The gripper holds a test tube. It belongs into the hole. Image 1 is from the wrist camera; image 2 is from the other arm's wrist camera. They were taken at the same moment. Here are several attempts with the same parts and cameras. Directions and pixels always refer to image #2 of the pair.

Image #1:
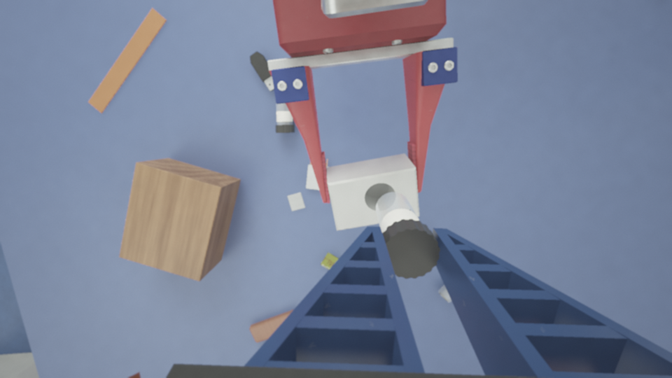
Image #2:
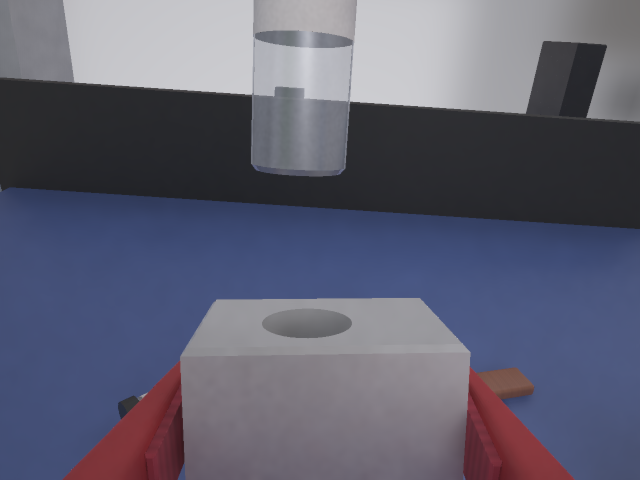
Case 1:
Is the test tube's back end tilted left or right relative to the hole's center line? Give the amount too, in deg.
right, 3°
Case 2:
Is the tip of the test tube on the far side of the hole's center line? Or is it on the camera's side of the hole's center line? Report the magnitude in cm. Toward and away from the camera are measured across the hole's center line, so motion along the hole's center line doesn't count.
camera's side, 0.9 cm
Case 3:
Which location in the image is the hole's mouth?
[307, 322]
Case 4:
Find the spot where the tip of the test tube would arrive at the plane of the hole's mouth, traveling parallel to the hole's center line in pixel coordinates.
[298, 338]
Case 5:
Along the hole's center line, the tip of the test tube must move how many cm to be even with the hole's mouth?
3.0 cm

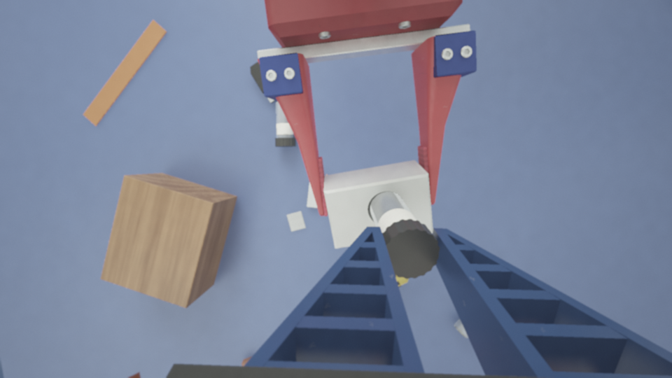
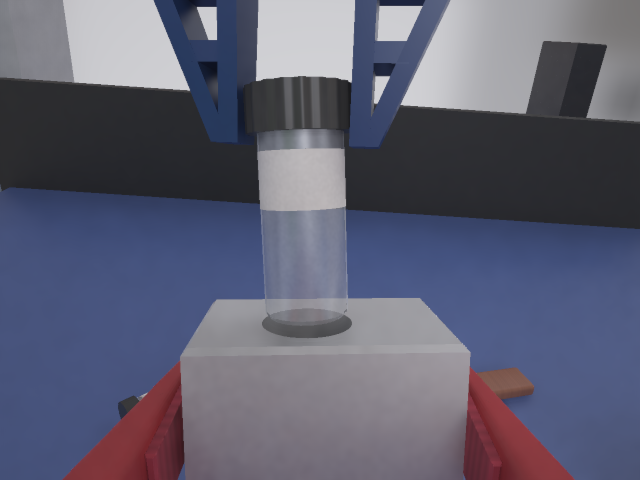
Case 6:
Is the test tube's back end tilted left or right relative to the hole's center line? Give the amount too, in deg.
left, 2°
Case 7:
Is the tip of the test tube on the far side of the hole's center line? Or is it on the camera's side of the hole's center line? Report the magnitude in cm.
camera's side, 0.2 cm
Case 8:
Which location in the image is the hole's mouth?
[307, 322]
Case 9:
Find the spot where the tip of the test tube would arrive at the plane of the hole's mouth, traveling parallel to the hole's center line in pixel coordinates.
[307, 325]
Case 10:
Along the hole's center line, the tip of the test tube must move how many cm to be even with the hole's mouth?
0.2 cm

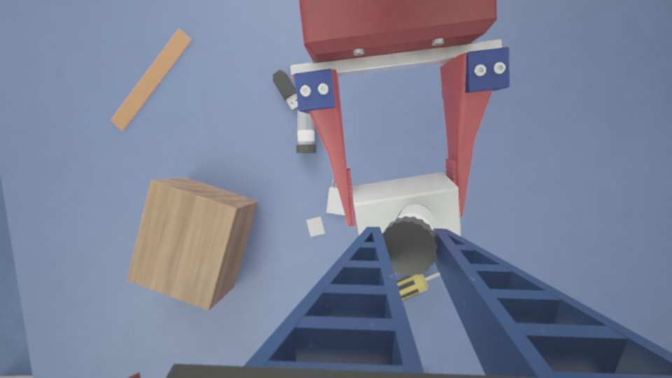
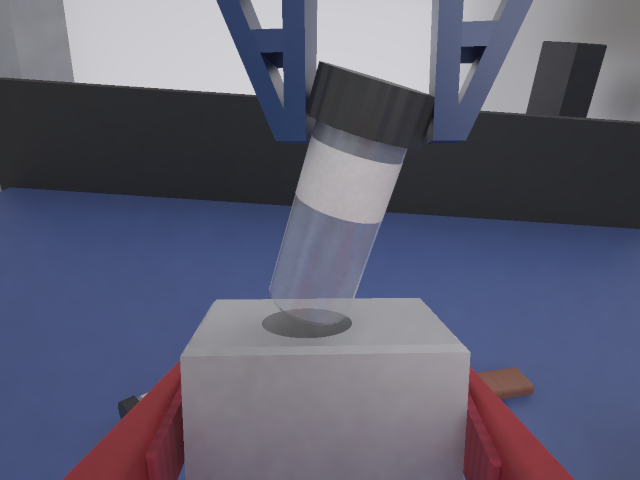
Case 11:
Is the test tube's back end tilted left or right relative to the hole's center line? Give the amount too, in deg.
right, 15°
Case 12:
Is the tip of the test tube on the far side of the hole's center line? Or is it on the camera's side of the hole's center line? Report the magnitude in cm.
camera's side, 0.3 cm
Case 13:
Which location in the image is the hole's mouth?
[307, 322]
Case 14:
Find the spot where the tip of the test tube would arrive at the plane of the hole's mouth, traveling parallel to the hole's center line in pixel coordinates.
[308, 326]
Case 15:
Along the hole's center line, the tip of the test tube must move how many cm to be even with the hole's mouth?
0.5 cm

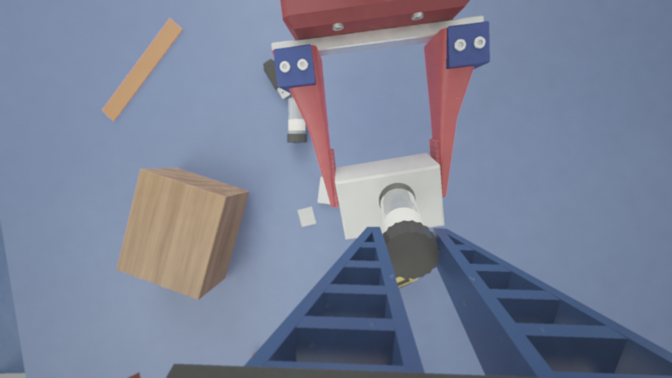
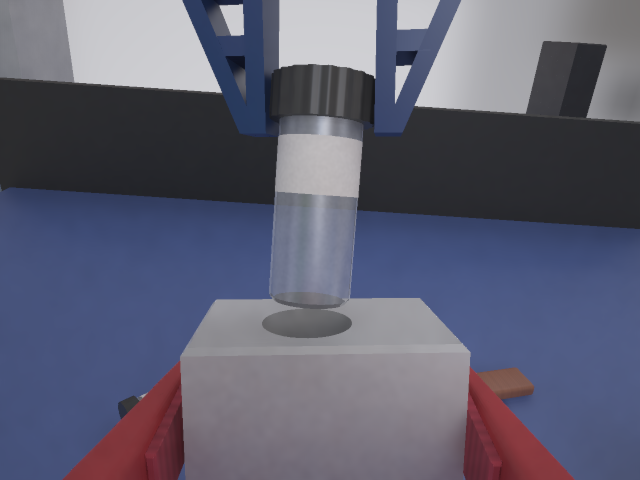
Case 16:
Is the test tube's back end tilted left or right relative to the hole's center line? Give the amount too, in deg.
right, 4°
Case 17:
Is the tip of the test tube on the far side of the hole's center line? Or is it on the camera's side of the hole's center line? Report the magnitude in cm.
0.0 cm
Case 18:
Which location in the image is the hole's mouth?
[307, 322]
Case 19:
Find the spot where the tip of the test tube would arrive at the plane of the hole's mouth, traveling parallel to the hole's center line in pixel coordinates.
[309, 322]
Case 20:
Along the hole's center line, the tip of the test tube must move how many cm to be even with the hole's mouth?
0.5 cm
